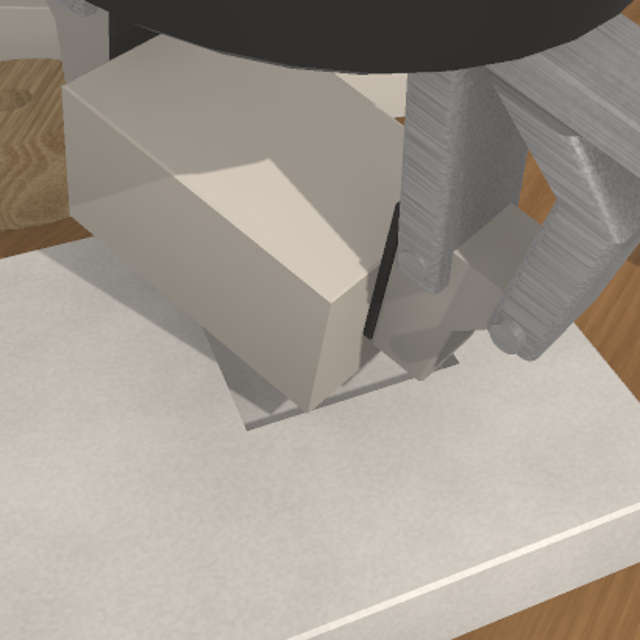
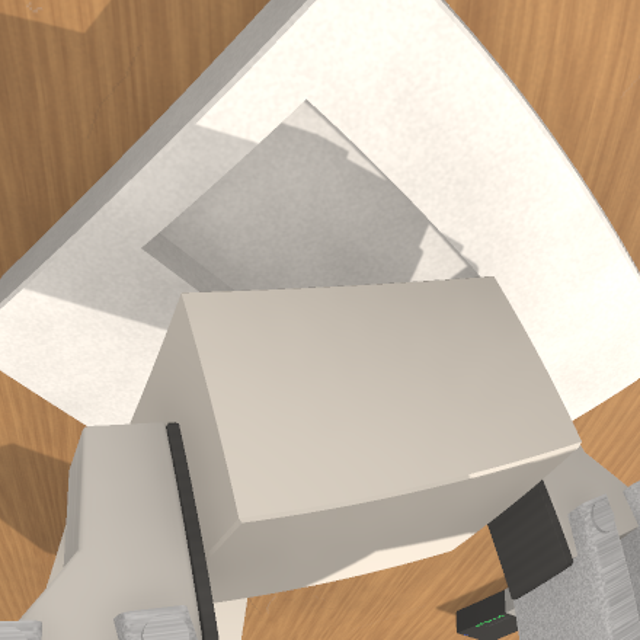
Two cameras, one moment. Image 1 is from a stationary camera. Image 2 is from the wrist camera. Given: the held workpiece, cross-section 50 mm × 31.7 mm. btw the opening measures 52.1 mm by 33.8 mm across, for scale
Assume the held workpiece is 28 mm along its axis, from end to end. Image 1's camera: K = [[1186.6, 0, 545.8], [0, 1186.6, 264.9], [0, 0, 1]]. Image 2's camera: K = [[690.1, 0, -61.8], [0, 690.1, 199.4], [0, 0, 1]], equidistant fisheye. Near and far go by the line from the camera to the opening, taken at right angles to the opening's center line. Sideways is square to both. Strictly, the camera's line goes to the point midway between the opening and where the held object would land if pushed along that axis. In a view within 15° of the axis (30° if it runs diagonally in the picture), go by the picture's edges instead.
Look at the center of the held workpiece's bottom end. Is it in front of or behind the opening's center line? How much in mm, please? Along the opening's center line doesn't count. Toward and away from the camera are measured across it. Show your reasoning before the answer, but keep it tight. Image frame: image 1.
Image 1: leading end at [260, 257], opening at [304, 300]
Image 2: leading end at [314, 358], opening at [339, 283]
Let g be the gap along the axis, d the offset away from image 1's camera, and s the offset to the right in image 1
s ≈ -5.8 mm
In image 1 it looks 7.6 mm out along the axis: 0.79 g + 0.61 d + 0.01 s = 7.6
In image 2 it looks 10.1 mm out along the axis: 0.68 g - 0.68 d - 0.28 s = 10.1
Solving: g = 10.9 mm, d = -1.6 mm
So: In front, 1.6 mm
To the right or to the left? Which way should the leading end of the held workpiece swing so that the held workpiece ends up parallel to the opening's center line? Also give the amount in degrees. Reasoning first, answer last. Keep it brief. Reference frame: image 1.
Leading end at [260, 257]
20 mm back along its center line: [271, 174]
If it were straight, that would be at [243, 149]
The difference has a component of 24.8 px to the right
At about 6.95 px/mm, that's 24.8 / 6.95 = 3.6 mm
Its rear end leans asin(3.6 / 20) = 10° that way, so its leading end points to the left
So: Right, 10 deg
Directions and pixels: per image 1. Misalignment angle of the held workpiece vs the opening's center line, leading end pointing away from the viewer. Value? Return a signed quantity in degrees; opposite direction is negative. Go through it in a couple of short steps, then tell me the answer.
If it were straight, the held workpiece would be seen about 55° from end-on
It's seen about 38° from end-on
Its rear end leans 55 - 38 = 17° toward the viewer, so its leading end points away from the viewer
So: 17
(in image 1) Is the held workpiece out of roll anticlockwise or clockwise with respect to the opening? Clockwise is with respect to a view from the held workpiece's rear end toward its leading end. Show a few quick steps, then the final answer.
Across its leading end, its midline runs from [149, 167] to [378, 353]
Matched to the opening, that would run from [218, 144] to [309, 387]
So it's rolled about 29° anticlockwise
So: Anticlockwise
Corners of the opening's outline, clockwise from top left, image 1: [166, 244], [348, 198], [459, 363], [246, 431]
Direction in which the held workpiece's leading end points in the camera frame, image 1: [-0.26, 0.61, 0.75]
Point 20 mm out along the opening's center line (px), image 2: [348, 387]
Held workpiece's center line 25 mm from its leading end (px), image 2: [368, 518]
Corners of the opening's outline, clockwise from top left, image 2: [141, 248], [306, 99], [511, 312], [352, 410]
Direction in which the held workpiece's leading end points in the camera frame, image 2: [0.01, -0.66, 0.75]
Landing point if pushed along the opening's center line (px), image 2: [311, 304]
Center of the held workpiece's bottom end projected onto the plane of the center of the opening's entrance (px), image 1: [269, 311]
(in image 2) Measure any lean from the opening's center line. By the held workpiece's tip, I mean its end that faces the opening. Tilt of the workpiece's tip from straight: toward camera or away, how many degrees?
Toward, 12°
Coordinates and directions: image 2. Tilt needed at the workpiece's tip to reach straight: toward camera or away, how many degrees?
Away, 12°
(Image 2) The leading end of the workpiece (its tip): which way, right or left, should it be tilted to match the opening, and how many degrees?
Right, 16°
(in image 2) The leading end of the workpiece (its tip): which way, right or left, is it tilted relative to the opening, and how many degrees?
Left, 16°
